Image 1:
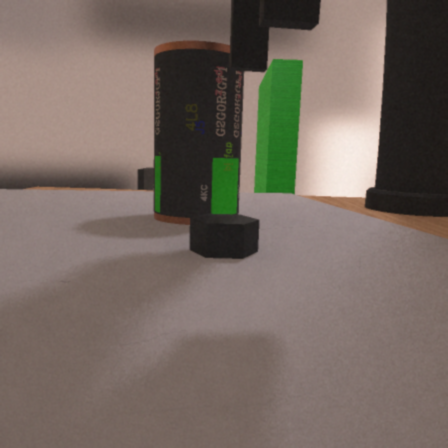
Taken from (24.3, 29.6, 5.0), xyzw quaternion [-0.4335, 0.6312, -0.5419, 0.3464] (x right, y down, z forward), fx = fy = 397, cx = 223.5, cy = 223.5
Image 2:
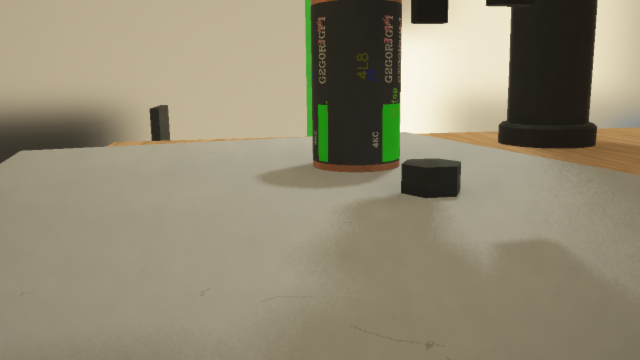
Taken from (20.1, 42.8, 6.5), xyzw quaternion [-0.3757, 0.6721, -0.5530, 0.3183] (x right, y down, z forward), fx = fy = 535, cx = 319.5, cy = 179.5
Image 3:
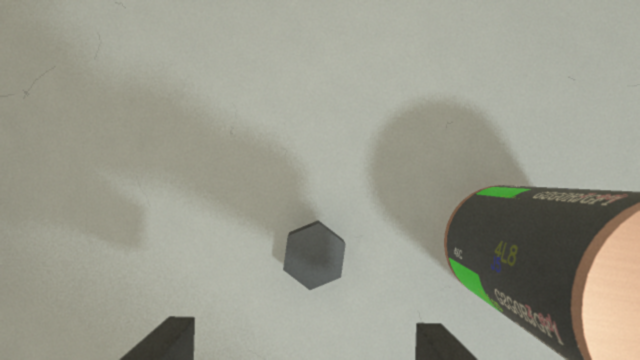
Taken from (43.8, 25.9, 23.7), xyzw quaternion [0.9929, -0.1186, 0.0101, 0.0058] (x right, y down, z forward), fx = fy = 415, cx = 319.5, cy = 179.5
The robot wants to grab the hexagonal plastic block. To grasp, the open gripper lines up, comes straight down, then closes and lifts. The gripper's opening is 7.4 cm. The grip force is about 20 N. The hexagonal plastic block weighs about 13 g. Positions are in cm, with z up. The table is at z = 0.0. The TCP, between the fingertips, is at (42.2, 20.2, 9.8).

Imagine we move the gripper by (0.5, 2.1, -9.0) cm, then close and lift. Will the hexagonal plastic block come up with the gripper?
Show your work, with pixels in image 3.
Open fingertips: (241, 240) and (374, 244)
Their height above the table: 0.8 cm
Way in: clear.
The fingers overlap it by 0.9 cm from their tips.
Width at the pads: 3.1 cm
Once gripped, the pads press on it head-on.
Weight: about 13 g
Center of mass: (314, 254), 0.6 cm horizontally from the middle of where it's gripped
The pads can hold that.
Answer: Yes

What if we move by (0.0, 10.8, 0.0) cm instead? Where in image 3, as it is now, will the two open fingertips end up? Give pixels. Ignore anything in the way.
(116, 33) and (340, 42)

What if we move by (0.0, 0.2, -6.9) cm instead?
(232, 287) and (379, 291)
